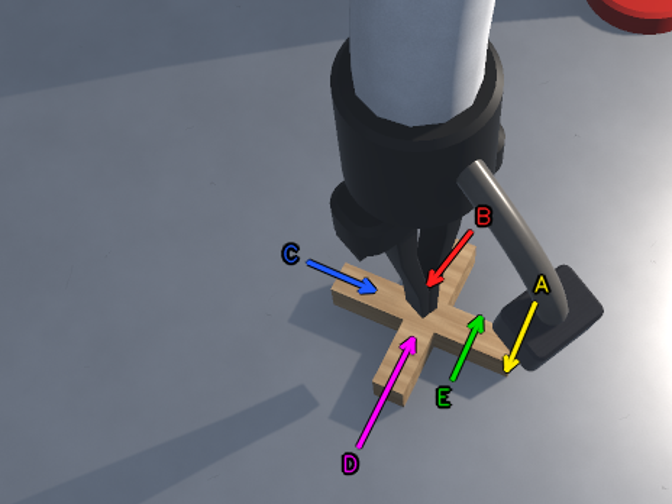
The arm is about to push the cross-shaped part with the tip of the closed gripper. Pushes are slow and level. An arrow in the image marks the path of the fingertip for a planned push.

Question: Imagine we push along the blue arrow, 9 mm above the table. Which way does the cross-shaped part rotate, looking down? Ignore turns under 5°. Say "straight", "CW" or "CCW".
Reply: straight
